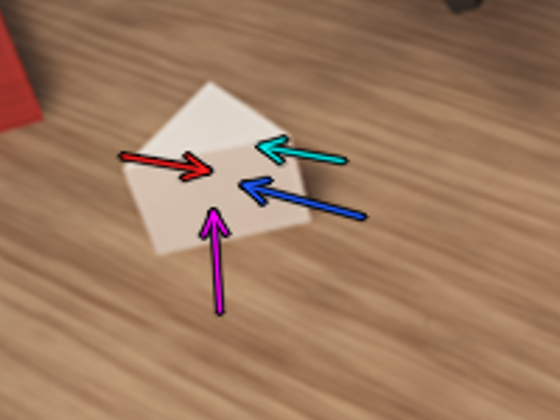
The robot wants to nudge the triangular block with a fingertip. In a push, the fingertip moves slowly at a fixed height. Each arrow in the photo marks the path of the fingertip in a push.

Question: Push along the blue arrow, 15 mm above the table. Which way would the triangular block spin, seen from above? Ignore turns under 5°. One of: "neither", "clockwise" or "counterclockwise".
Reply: counterclockwise
